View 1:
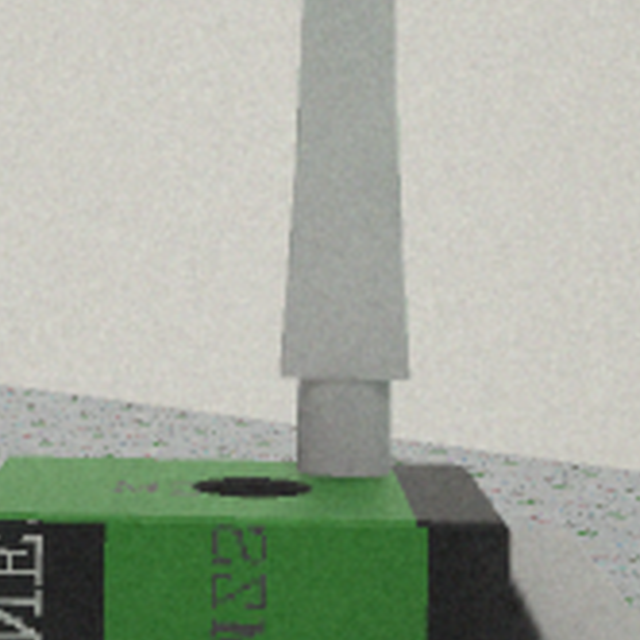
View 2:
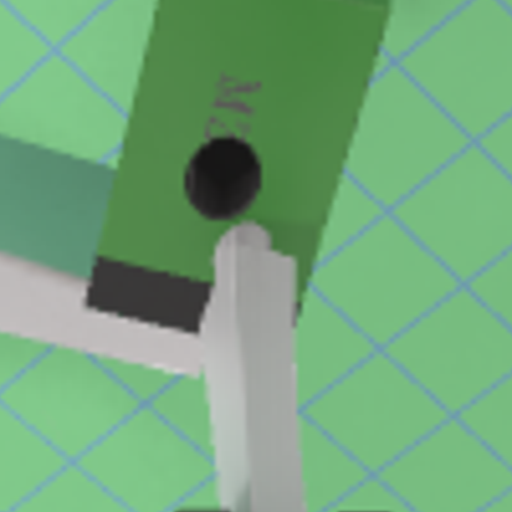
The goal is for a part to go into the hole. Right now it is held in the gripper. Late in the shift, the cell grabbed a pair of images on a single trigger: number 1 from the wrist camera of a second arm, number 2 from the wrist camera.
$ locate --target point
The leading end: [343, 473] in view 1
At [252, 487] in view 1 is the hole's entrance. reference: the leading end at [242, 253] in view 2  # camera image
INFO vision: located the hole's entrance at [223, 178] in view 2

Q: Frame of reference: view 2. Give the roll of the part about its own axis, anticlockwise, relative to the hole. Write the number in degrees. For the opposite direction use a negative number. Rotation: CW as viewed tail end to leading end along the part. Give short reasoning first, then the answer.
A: Across its leading end, its midline runs from [216, 246] to [269, 260]
Matched to the hole, that would run from [215, 248] to [269, 258]
So it's rolled about 4° clockwise
Answer: -4
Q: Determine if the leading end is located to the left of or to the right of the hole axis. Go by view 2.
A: right
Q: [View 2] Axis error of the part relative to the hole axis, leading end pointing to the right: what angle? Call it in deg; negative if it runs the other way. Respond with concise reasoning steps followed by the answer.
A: Leading end at [242, 253]
20 mm back along its center line: [255, 421]
If it were straight, that would be at [224, 414]
The difference has a component of 31.9 px to the right
At about 16.24 px/mm, that's 31.9 / 16.24 = 2.0 mm
Its tail end leans asin(2.0 / 20) = 6° that way, so its leading end points to the left
Answer: -6
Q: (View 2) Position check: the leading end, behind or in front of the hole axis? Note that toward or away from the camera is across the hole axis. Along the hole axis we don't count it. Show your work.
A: View 2: leading end at [242, 253], hole at [223, 178]
View 1: leading end at [343, 473], hole at [252, 487]
Let g be the gap along the axis, d the offset away from view 2's camera, and s the offset to the right in view 2
s ≈ 2.0 mm
In view 2 it looks 5.0 mm out along the axis: 0.47 g + 0.88 d - 0.01 s = 5.0
In view 1 it looks 0.9 mm out along the axis: 0.98 g + 0.03 d + 0.21 s = 0.9
Solving: g = 0.3 mm, d = 5.5 mm
Answer: behind
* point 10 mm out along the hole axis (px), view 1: [255, 307]
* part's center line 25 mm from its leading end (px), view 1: [348, 44]
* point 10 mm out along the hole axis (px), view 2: [212, 250]
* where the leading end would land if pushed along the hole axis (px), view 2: [243, 251]
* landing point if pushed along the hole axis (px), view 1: [343, 478]
